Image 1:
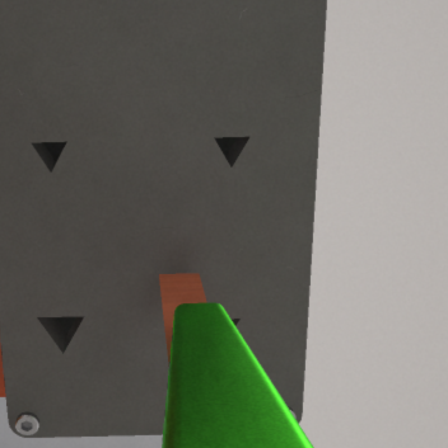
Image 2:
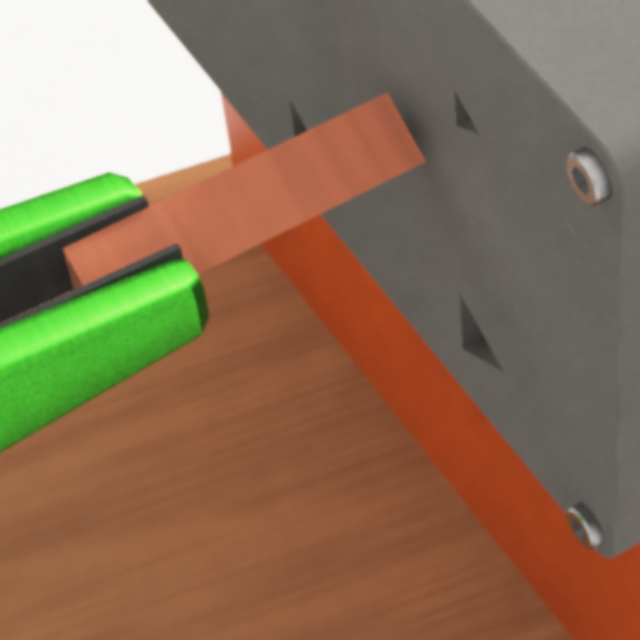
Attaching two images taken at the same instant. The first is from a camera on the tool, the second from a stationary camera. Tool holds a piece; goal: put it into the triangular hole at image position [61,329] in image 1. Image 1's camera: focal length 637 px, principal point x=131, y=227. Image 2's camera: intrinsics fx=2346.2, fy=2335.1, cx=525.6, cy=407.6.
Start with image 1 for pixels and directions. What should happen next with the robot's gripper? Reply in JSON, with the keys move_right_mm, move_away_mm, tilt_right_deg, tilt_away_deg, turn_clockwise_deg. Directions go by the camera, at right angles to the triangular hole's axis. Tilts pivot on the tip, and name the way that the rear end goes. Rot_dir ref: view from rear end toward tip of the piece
{"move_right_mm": -29.8, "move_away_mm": 15.0, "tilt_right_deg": 0, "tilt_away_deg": 0, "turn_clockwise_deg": 0}
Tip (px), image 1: x=178, y=284
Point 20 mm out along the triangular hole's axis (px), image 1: x=52, y=368
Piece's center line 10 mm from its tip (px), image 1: x=181, y=300
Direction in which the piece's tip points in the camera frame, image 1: [0.00, -0.30, 0.95]
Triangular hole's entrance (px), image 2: x=475, y=338
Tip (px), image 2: x=401, y=133
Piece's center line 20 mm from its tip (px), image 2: x=266, y=199
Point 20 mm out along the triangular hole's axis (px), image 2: x=349, y=404
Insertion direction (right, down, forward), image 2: [0.83, -0.45, 0.32]
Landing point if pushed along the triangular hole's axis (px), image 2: x=414, y=127
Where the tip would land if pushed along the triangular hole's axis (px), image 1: x=178, y=281
